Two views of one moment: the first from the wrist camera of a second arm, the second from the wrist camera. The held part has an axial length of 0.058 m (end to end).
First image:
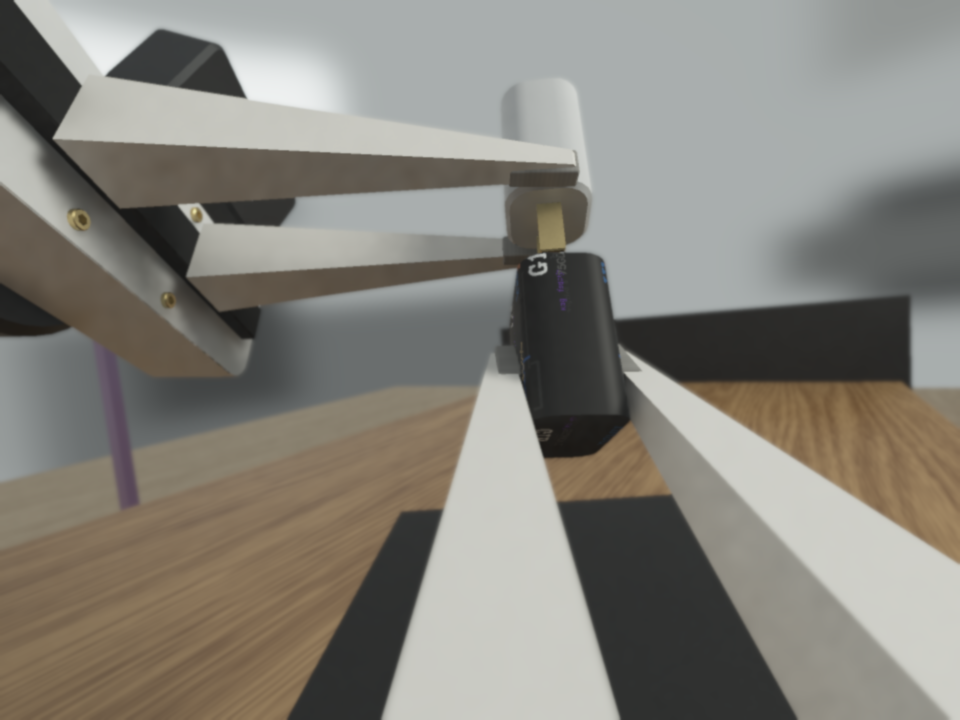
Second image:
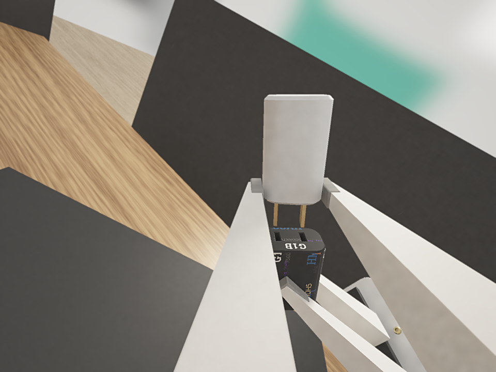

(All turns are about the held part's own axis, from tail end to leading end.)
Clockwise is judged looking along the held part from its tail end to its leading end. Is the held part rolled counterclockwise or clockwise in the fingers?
Clockwise
